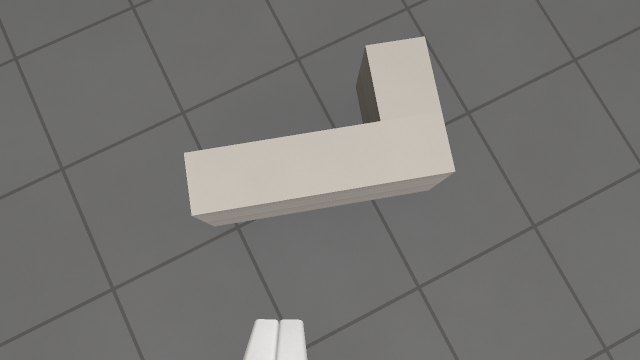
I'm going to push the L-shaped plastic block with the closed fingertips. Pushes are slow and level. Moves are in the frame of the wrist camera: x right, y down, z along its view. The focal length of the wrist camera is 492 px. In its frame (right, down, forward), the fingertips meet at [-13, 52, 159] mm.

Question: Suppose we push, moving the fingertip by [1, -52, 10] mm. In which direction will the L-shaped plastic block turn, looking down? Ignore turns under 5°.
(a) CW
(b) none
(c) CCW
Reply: a

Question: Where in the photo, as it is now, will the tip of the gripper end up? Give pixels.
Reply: [285, 180]

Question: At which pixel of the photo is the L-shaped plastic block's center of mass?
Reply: [337, 154]
